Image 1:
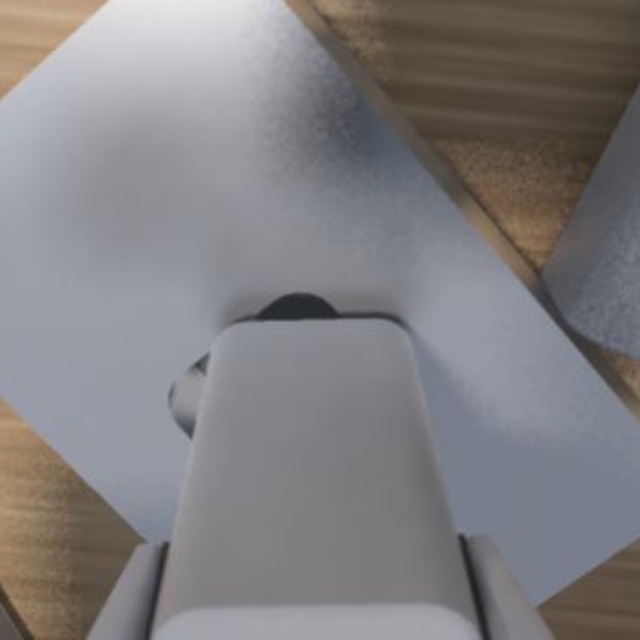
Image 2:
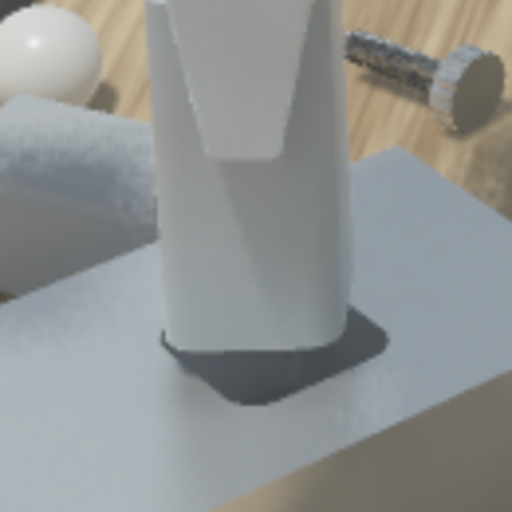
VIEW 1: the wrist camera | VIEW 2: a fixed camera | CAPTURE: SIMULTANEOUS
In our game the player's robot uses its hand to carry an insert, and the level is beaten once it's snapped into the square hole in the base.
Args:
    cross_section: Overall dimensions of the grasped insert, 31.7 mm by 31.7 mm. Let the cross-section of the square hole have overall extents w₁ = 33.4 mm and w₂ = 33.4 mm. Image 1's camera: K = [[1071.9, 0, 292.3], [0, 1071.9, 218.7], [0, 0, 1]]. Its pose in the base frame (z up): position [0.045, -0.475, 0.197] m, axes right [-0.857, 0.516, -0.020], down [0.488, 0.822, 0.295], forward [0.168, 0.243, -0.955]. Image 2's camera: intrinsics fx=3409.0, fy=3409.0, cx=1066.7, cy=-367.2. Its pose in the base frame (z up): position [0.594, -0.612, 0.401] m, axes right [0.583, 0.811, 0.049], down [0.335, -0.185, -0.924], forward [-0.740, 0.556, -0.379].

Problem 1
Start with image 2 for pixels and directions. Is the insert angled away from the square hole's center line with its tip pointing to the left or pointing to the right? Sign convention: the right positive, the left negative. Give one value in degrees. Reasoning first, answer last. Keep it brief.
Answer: Tip at (261, 303)
20 mm back along its center line: (256, 209)
If it were straight, that would be at (256, 209)
The difference has a component of 0.6 px to the left
At about 5.69 px/mm, that's 0.6 / 5.69 = 0.1 mm
Its back end leans asin(0.1 / 20) = 0° that way
Final answer: 0
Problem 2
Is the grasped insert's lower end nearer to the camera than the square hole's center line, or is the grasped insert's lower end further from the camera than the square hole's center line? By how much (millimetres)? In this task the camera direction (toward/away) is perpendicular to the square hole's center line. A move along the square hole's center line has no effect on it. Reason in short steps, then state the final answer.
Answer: Image 2: tip at (261, 303), square hole at (274, 339)
Image 1: tip at (313, 410), square hole at (293, 409)
Let g be the gap along the axis, d the offset away from image 2's camera, and s the offset to the right in image 2
s ≈ -2.1 mm
In image 2 it looks 6.6 mm out along the axis: 0.83 g + 0.56 d = 6.6
In image 1 it looks 3.2 mm across the axis (right is positive): 0.98 d + 0.19 s = 3.2
Solving: g = 5.5 mm, d = 3.7 mm
Final answer: further, 3.7 mm
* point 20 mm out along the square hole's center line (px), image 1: (290, 472)
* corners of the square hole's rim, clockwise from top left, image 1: (150, 398), (305, 275), (435, 420), (282, 533)
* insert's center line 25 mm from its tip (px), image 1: (314, 494)
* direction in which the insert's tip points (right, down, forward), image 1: [0.01, -0.29, 0.96]
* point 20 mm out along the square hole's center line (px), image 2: (270, 245)
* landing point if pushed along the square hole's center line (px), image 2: (262, 329)
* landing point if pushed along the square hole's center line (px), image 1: (313, 395)
